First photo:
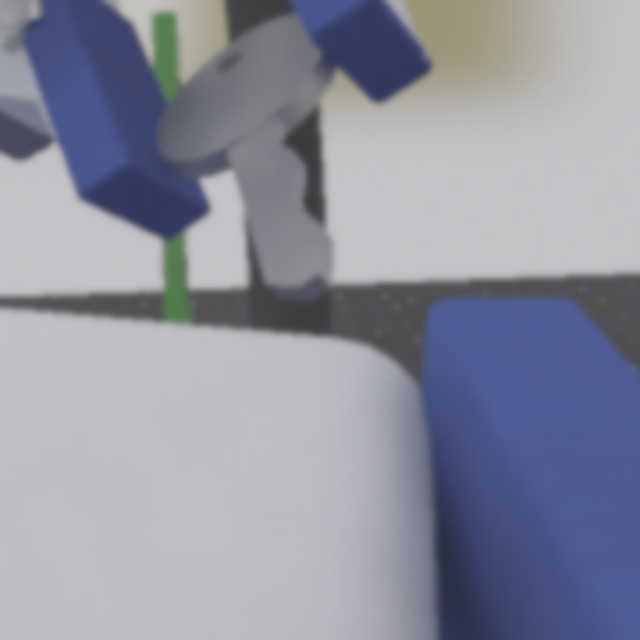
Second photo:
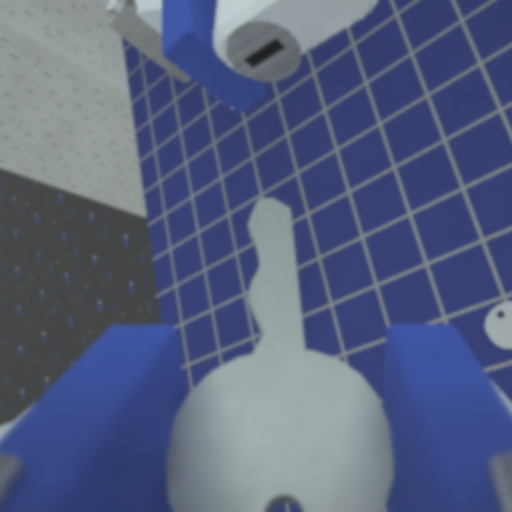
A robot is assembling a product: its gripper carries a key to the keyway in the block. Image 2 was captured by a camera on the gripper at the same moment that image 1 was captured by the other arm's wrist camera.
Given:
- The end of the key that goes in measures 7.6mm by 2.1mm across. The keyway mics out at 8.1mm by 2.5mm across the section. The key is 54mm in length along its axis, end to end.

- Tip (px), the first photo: [314, 287]
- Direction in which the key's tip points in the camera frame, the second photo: [-0.10, -0.78, 0.62]
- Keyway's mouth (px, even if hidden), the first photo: [283, 445]
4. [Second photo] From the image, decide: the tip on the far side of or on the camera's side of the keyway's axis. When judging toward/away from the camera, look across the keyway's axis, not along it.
Far side
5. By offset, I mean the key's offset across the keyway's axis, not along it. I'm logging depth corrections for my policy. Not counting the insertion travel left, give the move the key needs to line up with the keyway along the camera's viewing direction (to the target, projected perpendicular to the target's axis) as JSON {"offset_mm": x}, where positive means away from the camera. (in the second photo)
{"offset_mm": -1}
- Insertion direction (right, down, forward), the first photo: [-0.21, 0.35, -0.91]
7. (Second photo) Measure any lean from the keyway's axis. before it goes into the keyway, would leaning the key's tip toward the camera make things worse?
no
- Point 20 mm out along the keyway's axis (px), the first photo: [312, 310]
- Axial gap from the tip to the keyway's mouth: 30 mm
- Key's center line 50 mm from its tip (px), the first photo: [234, 67]
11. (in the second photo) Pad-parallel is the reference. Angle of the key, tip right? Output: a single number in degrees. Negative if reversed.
-5.7
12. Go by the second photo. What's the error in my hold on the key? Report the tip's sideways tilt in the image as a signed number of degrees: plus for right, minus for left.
-4.1°
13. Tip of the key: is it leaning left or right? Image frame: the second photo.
Left.
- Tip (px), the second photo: [266, 203]
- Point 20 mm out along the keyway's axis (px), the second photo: [257, 146]
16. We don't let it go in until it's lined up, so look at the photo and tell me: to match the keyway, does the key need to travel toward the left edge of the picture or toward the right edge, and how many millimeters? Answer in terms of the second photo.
Toward the left edge, 2 mm
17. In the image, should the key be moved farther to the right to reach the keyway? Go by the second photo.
No
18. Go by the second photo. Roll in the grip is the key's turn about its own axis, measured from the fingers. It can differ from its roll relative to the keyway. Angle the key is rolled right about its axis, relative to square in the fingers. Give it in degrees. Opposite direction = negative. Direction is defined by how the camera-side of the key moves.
-1.1
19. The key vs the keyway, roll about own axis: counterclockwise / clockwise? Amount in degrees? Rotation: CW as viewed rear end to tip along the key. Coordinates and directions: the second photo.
Clockwise, 36.2°
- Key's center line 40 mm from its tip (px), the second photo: [280, 437]
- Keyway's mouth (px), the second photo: [264, 53]
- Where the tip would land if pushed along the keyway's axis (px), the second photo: [274, 59]
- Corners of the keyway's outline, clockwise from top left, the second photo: [243, 59], [276, 37], [285, 47], [252, 67]
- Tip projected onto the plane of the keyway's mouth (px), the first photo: [272, 475]
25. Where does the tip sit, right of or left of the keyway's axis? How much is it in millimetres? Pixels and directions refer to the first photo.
0 mm
